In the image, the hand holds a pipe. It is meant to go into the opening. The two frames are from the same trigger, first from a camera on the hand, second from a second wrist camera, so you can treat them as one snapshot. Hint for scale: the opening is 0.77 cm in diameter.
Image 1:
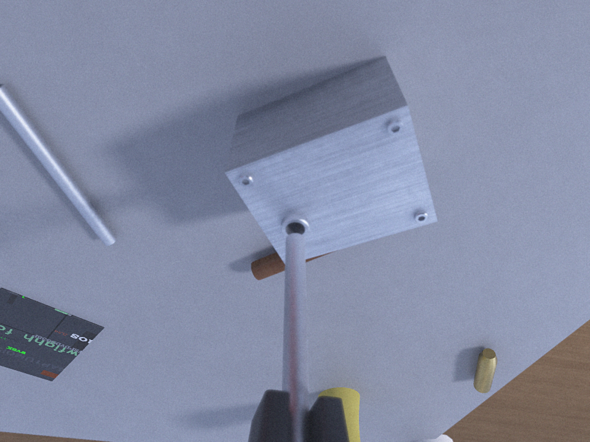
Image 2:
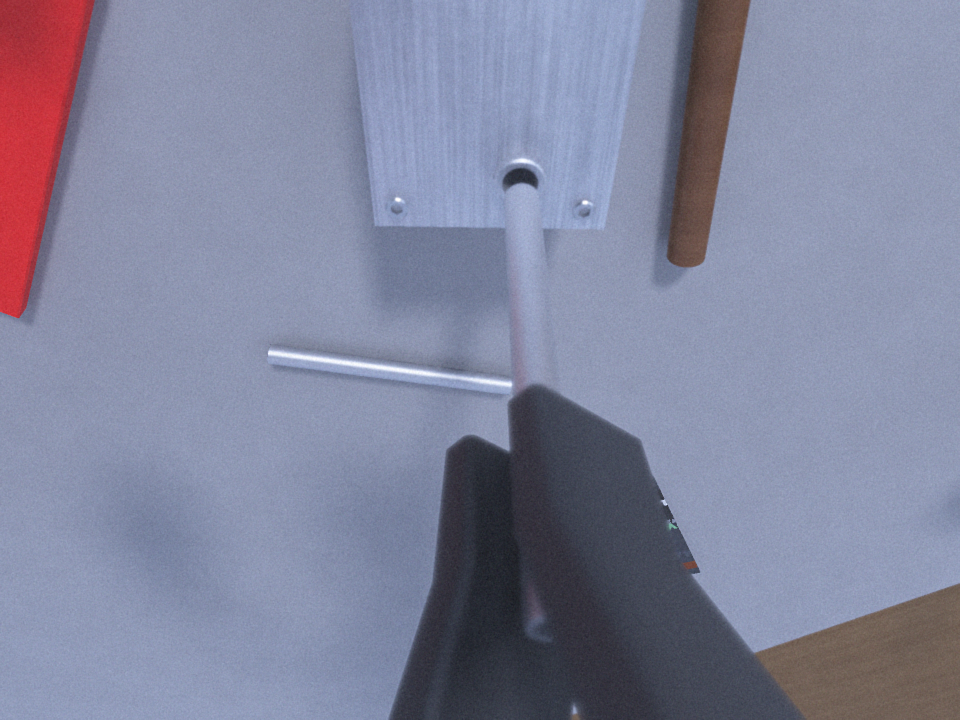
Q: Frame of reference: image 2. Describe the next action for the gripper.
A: It's lined up and straight, so guide it straight in.
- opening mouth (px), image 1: (295, 229)
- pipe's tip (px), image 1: (295, 240)
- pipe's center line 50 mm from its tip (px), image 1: (295, 364)
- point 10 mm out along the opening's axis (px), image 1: (295, 248)
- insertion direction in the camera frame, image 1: [0.00, -0.67, 0.74]
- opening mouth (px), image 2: (520, 184)
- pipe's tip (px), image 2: (521, 199)
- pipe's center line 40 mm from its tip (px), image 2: (532, 333)
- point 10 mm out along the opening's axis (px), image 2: (522, 210)
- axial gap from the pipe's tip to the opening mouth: 5.7 mm
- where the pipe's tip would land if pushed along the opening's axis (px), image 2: (520, 184)
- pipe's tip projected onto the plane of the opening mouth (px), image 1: (295, 229)

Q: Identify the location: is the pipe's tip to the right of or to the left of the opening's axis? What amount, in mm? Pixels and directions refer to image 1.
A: 0.0 mm
